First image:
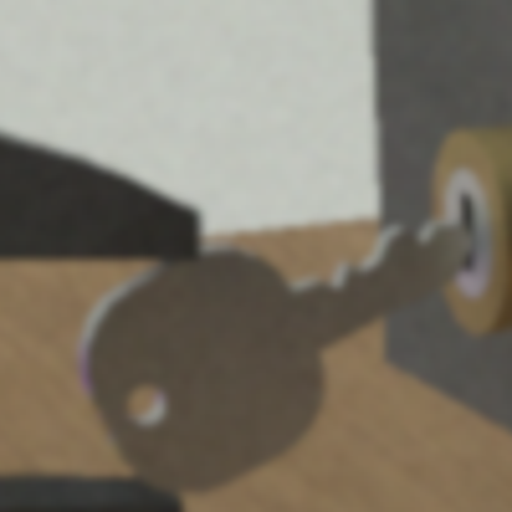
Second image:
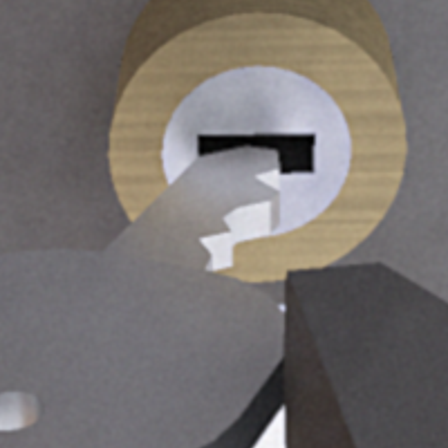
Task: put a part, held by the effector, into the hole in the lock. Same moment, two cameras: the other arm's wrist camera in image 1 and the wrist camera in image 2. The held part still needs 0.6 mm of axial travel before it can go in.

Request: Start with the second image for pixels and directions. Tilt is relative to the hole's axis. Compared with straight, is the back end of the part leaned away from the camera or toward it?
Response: Toward the camera
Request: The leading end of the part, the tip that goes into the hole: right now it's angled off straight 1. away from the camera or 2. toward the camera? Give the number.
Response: 1
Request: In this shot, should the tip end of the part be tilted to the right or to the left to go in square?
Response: It should be tilted to the left.
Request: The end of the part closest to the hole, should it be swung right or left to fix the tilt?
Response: It should be swung left.
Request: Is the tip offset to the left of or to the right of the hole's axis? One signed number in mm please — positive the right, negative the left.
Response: 0.4
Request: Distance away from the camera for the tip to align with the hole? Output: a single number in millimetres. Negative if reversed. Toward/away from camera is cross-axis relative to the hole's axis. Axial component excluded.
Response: -0.6
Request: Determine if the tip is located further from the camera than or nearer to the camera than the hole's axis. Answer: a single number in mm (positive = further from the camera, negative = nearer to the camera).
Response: 0.6
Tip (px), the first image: [464, 231]
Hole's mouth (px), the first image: [468, 233]
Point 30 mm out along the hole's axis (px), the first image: [202, 265]
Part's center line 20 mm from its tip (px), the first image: [302, 317]
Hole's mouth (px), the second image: [256, 154]
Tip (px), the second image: [261, 164]
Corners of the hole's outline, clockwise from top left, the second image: [197, 134], [315, 132], [314, 173], [197, 174]
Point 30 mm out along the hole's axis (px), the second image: [258, 373]
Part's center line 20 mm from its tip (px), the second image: [152, 284]
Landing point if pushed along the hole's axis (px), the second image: [261, 161]
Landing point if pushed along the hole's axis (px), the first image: [469, 230]
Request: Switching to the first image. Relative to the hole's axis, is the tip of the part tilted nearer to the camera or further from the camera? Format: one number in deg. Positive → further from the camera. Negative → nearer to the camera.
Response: -6
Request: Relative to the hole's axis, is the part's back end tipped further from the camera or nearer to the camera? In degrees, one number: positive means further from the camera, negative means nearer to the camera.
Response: 6
